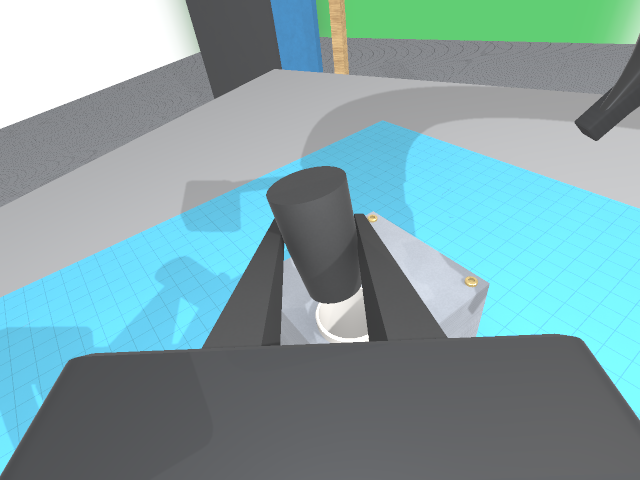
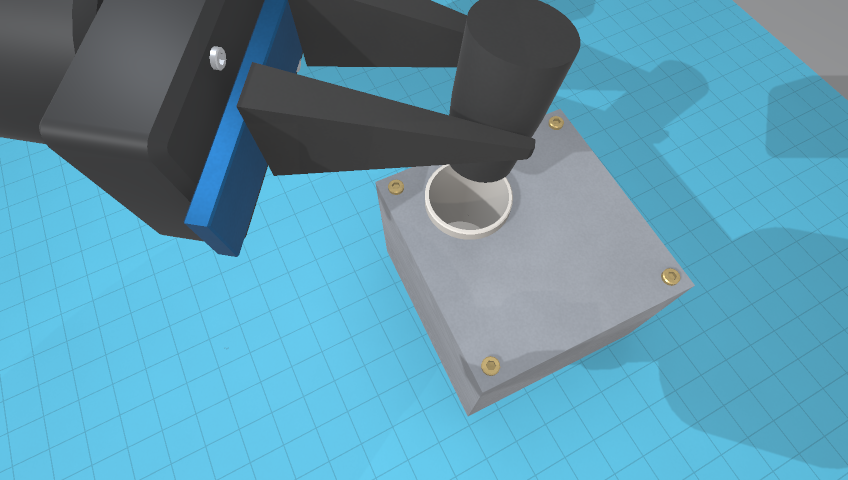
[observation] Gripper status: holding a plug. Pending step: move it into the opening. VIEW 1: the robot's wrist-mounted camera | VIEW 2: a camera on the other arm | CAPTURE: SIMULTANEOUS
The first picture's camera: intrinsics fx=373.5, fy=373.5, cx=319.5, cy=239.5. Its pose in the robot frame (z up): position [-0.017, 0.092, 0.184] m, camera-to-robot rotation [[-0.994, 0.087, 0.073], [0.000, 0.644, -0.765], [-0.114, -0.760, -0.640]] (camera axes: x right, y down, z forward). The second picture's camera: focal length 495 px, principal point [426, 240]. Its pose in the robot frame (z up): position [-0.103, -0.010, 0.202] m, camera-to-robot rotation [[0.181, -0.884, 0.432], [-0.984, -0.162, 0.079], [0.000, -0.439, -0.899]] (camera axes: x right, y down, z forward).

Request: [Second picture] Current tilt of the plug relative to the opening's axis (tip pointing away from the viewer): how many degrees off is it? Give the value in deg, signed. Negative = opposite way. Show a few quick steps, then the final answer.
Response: If it were straight, the plug would be seen about 36° from end-on
It's seen about 44° from end-on
Its top leans 44 - 36 = 8° away from the viewer, so its tip points toward the viewer
Answer: -8
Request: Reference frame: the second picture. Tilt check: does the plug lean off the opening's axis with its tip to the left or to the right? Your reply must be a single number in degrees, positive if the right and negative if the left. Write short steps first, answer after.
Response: Tip at [479, 154]
30 mm back along its center line: [507, 76]
If it were straight, that would be at [490, 84]
The difference has a component of 15.2 px to the right
At about 3.94 px/mm, that's 15.2 / 3.94 = 3.9 mm
Its top leans asin(3.9 / 30) = 7° that way, so its tip points to the left
Answer: -7
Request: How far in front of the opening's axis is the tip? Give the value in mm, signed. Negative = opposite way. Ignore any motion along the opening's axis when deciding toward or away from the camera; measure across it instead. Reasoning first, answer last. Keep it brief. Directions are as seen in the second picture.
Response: The second picture: tip at [479, 154], opening at [468, 194]
The first picture: tip at [334, 284], opening at [350, 311]
Let g be the gap along the axis, d the offset away from the second picture's camera, and s the offset to the right in the second picture
s ≈ 1.4 mm
In the second picture it looks 12.4 mm out along the axis: 0.52 g + 0.85 d - 0.01 s = 12.4
In the first picture it looks 10.9 mm out along the axis: 0.63 g + 0.78 s = 10.9
Solving: g = 15.6 mm, d = 5.1 mm
Answer: -5.1
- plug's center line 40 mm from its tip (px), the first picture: [308, 194]
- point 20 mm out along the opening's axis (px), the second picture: [474, 159]
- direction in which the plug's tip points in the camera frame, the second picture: [-0.15, 0.53, 0.84]
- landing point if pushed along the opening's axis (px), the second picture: [475, 182]
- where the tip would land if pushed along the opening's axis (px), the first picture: [338, 309]
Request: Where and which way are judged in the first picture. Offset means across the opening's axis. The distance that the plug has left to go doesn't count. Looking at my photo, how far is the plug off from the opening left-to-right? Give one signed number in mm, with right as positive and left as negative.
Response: -5.0 mm
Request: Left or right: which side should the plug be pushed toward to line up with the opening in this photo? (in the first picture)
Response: right
